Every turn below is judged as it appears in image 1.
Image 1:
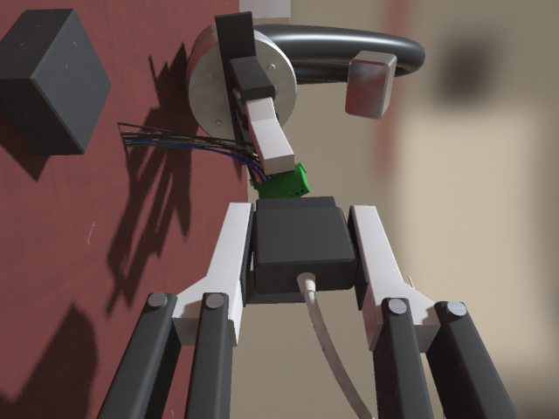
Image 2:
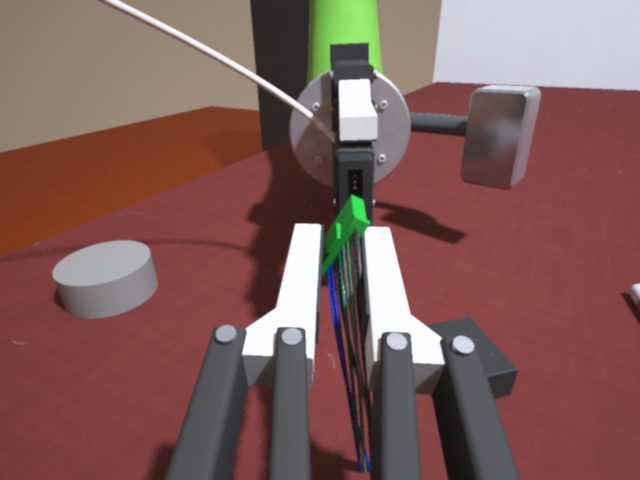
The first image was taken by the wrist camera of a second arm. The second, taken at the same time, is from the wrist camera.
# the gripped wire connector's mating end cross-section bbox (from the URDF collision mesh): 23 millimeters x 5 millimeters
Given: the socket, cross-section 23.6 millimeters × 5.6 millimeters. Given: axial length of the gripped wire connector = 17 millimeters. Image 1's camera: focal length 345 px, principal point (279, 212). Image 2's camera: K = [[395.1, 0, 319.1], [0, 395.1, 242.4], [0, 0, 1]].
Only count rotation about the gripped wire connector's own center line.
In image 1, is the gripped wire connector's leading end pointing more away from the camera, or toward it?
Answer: toward

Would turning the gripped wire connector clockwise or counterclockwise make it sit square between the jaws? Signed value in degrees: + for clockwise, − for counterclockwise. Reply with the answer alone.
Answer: 26
